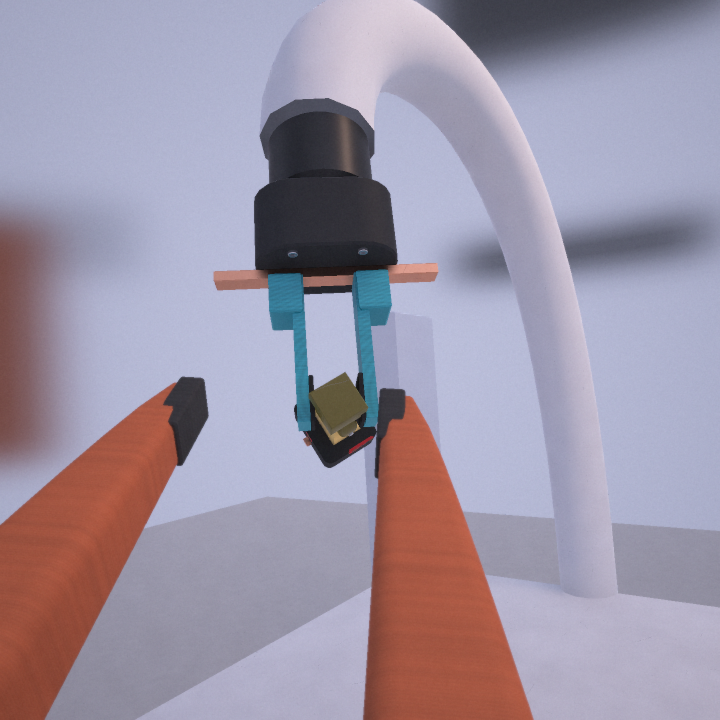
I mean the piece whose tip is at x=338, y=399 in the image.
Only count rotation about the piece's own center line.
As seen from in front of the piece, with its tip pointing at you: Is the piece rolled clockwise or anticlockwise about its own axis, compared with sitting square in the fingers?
anticlockwise

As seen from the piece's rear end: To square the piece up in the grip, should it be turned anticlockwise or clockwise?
anticlockwise

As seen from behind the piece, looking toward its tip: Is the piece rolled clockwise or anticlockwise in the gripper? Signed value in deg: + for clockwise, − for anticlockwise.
+28

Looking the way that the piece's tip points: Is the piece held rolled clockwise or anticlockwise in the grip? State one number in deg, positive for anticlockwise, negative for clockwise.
-28
